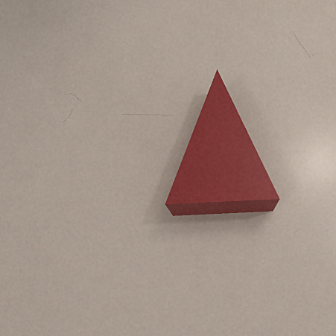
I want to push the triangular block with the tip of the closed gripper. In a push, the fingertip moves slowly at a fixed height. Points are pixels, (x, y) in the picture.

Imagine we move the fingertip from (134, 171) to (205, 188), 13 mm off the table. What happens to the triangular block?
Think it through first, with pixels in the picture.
In the picture, it goes mostly right.
The center of mass is at (220, 159).
The push's line passes below the center of mass.
Pushing right, below the center of mass, turns it counterclockwise.
Answer: It slides, and turns counterclockwise by about 20° (seen from above).
